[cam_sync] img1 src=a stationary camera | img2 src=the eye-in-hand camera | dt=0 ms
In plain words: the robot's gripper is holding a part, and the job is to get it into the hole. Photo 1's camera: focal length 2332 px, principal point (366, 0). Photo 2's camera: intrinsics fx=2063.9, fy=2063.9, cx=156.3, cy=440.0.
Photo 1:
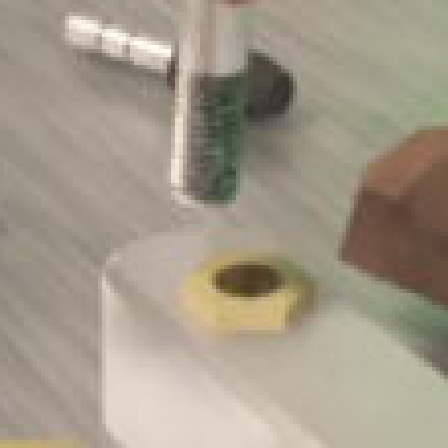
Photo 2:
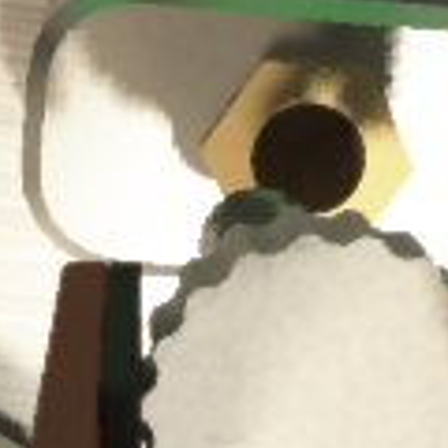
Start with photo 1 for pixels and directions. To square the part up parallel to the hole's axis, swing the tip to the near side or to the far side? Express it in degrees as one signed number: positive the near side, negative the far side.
3
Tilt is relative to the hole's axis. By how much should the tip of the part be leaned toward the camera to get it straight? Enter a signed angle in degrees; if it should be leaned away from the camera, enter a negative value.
3°
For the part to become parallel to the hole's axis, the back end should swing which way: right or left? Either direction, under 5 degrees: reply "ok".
ok
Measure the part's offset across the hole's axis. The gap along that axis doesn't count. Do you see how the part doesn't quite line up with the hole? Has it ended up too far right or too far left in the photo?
It's ended up too far left.
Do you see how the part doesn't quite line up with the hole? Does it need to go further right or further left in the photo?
It needs to go further right.
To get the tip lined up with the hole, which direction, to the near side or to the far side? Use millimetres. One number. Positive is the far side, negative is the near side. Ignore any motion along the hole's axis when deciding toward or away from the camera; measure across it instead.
-1.8
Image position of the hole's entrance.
(248, 280)
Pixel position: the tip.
(205, 192)
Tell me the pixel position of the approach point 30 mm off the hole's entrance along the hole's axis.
(251, 93)
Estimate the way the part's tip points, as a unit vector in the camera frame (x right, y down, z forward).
[-0.09, 0.90, 0.43]
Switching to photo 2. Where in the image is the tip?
(254, 242)
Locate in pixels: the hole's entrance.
(308, 160)
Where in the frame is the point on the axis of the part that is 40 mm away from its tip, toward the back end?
(318, 395)
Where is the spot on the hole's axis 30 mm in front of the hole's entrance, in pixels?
(332, 249)
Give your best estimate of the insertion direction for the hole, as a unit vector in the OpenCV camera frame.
[0.01, -0.35, 0.93]
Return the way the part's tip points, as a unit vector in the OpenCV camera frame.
[-0.06, -0.35, 0.94]
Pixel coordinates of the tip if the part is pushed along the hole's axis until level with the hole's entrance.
(248, 202)
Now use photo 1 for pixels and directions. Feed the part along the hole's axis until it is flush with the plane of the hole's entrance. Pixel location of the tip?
(204, 274)
